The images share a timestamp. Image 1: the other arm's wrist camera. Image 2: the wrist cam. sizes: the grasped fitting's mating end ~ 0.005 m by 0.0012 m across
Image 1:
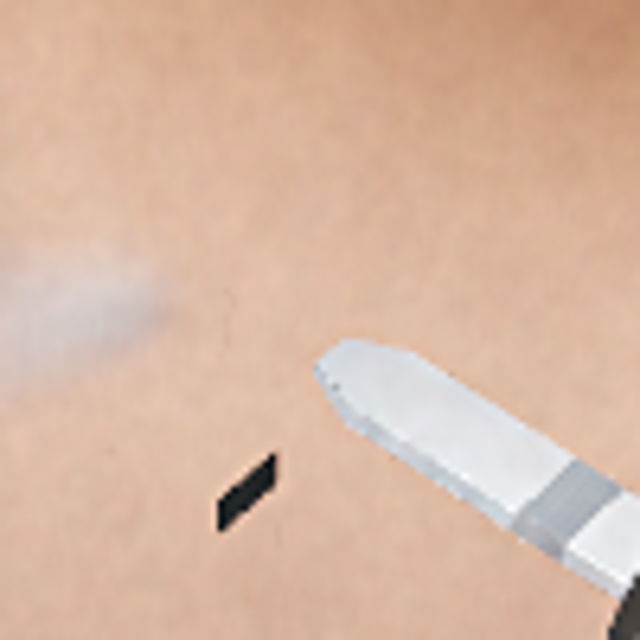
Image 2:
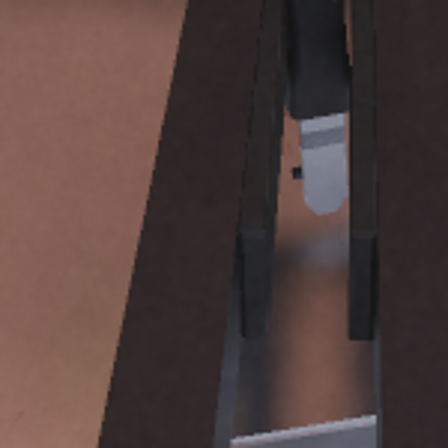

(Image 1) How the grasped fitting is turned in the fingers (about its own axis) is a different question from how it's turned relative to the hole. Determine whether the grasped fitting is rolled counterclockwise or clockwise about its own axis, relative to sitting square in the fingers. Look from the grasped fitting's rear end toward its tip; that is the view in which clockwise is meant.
counterclockwise
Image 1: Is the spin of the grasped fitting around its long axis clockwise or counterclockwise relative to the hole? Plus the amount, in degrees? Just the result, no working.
counterclockwise, 5°
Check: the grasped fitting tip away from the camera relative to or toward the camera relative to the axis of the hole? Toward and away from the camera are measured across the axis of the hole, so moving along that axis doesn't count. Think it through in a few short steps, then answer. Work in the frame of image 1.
Image 1: tip at (329, 355), hole at (248, 491)
Image 2: tip at (326, 211), hole at (314, 170)
Let g be the gap along the axis, d the offset away from image 1's camera, and s the offset downward in image 1
s ≈ -6.2 mm
In image 1 it looks 1.8 mm out along the axis: 0.91 g + 0.42 d + 0.01 s = 1.8
In image 2 it looks 1.3 mm across the axis (right is positive): -0.93 d + 0.38 s = 1.3
Solving: g = 3.9 mm, d = -3.9 mm
Final answer: toward
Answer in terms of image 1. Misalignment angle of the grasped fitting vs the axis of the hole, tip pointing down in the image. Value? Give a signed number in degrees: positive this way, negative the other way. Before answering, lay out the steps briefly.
Tip at (329, 355)
10 mm back along its center line: (532, 486)
If it were straight, that would be at (550, 412)
The difference has a component of 75.8 px down in the image
At about 24.92 px/mm, that's 75.8 / 24.92 = 3.0 mm
Its rear end leans asin(3.0 / 10) = 17° that way, so its tip points up in the image
Final answer: -17
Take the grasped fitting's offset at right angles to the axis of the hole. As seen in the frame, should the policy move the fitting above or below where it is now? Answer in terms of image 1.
Below
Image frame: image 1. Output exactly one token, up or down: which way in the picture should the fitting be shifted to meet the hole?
down
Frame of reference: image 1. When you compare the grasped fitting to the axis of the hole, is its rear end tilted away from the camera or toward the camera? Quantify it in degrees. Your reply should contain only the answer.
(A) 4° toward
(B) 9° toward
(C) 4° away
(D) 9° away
D
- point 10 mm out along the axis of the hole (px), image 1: (463, 549)
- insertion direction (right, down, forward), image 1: [-0.92, -0.27, 0.28]
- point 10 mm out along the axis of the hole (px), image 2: (313, 130)
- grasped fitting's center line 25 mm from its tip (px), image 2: (317, 39)
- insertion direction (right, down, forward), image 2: [0.01, 0.55, 0.83]
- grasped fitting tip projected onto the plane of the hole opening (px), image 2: (326, 225)
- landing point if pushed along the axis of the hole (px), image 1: (244, 334)
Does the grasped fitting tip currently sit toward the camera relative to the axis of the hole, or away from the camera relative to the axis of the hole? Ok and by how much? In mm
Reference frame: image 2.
toward, 7.2 mm
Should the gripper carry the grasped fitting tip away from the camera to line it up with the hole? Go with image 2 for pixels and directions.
yes
